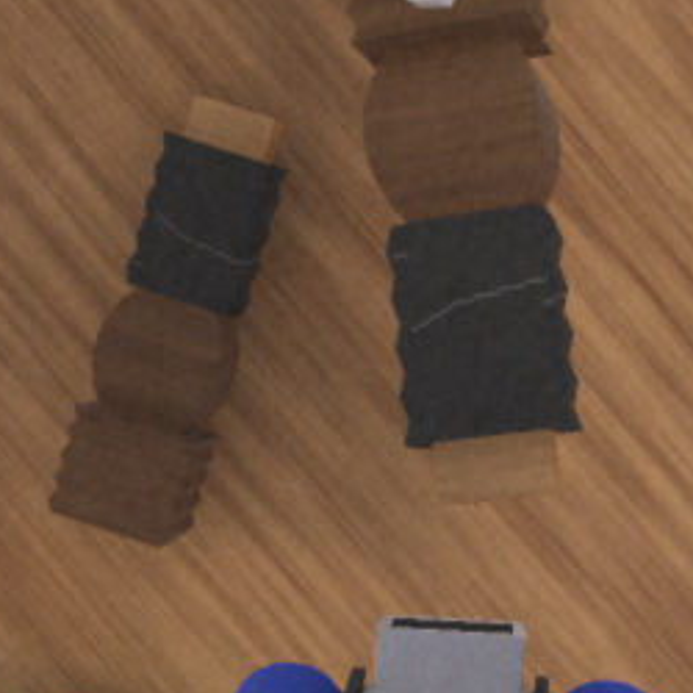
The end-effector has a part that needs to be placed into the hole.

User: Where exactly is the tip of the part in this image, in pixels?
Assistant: (500, 499)

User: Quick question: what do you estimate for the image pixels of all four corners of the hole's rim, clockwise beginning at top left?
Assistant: (393, 617), (512, 624), (512, 634), (389, 627)

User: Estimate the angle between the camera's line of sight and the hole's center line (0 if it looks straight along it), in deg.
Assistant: 78.7 deg

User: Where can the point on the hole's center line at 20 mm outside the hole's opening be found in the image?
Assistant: (462, 440)

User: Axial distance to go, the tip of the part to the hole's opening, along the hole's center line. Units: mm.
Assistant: 13.9 mm

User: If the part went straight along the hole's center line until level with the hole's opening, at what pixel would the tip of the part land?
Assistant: (493, 628)

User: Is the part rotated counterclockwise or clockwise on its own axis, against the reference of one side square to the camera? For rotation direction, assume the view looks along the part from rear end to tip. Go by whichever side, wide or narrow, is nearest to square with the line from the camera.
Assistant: clockwise

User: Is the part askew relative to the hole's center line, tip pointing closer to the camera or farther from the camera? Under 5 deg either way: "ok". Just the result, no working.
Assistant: closer

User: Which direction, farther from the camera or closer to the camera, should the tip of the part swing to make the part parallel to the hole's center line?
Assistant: farther

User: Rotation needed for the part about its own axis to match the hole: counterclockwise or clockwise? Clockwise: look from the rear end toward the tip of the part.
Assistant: counterclockwise

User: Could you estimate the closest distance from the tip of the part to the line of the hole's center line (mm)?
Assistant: 4.4 mm
